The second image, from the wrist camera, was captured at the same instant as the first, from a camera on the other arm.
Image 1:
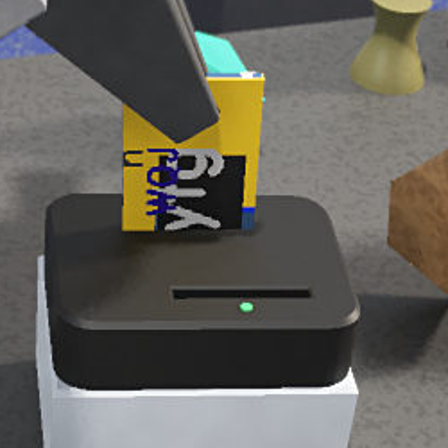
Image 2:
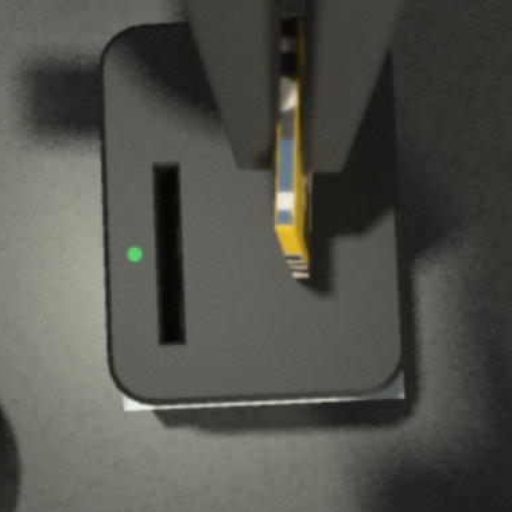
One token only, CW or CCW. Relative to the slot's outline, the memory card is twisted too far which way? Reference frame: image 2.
CW

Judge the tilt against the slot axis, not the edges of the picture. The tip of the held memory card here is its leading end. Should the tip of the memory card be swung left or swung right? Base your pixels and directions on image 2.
It should be swung left.

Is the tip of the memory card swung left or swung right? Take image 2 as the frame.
It's swung right.

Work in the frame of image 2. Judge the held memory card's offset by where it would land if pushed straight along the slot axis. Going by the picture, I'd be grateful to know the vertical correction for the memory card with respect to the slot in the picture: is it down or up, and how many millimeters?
Down, 8 mm

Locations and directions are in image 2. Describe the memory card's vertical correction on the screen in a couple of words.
Move it down

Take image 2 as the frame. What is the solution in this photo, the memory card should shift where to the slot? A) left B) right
A

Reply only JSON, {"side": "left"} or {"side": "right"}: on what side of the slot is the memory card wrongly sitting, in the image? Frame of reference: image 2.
{"side": "right"}

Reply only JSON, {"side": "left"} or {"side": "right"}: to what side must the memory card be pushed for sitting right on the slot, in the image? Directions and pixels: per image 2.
{"side": "left"}

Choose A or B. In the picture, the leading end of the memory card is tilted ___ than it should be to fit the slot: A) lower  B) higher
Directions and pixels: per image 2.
A

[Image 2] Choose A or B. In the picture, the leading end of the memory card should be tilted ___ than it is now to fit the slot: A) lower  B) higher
B
